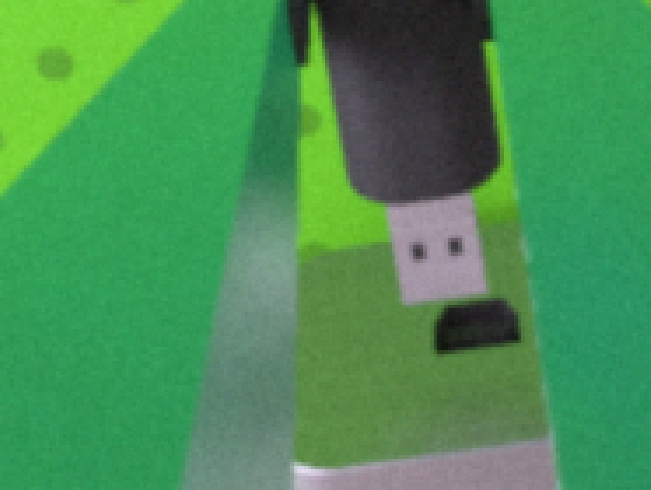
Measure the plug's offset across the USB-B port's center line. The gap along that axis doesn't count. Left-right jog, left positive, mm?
-2 mm
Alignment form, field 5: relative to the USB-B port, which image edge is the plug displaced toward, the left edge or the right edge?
Left edge
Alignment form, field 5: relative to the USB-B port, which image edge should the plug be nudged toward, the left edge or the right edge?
Right edge
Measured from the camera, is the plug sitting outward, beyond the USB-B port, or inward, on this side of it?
Inward
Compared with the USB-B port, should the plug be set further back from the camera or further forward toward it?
Further back
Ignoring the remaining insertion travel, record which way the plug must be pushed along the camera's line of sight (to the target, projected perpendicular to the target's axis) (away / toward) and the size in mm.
Away, 6 mm
